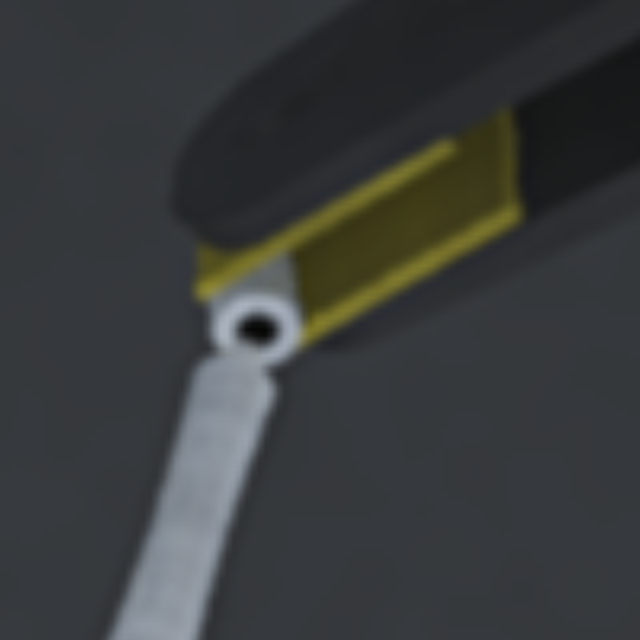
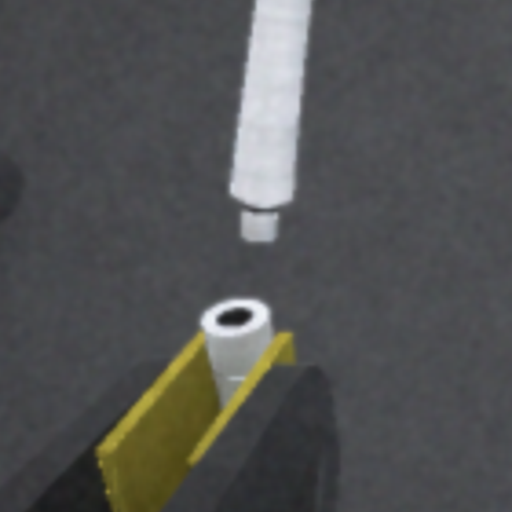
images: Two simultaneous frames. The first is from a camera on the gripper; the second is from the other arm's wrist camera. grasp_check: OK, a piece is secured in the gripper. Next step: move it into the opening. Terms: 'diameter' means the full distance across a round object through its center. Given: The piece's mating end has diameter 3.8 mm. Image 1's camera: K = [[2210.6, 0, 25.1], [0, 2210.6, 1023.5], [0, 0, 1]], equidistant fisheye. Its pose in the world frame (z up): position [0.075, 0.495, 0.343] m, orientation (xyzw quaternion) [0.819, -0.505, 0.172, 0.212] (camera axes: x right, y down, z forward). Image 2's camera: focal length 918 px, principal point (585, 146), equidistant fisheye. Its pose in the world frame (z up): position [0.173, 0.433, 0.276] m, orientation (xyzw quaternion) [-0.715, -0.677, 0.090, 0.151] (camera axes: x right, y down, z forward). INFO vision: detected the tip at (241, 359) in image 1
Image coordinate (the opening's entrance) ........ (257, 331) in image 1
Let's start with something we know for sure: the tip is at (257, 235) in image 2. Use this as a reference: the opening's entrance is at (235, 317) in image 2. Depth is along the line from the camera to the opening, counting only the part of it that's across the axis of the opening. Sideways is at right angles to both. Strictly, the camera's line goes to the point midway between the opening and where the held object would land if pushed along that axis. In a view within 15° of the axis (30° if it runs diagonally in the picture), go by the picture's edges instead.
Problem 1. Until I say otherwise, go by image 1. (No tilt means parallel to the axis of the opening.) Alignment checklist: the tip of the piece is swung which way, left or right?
right
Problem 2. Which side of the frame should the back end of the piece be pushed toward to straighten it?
Right
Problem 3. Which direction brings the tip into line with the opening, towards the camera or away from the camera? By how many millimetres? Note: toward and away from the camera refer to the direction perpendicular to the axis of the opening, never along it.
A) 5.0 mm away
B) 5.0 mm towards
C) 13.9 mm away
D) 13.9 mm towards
A
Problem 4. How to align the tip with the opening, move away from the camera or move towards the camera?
away
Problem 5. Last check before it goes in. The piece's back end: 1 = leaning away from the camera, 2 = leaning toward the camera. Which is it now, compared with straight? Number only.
2
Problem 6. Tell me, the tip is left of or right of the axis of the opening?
left
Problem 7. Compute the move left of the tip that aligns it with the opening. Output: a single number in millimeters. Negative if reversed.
-1.8
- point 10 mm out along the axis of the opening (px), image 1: (266, 393)
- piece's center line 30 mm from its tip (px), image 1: (178, 562)
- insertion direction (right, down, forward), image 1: [0.00, -0.79, 0.61]
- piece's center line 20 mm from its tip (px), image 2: (277, 51)
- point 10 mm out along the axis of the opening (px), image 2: (220, 239)
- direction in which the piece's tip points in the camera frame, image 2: [-0.19, 0.96, 0.21]
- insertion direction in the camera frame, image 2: [0.00, 0.93, 0.36]
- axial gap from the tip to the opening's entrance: 11.2 mm
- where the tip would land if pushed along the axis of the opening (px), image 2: (273, 325)
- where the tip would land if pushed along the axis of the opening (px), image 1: (232, 289)
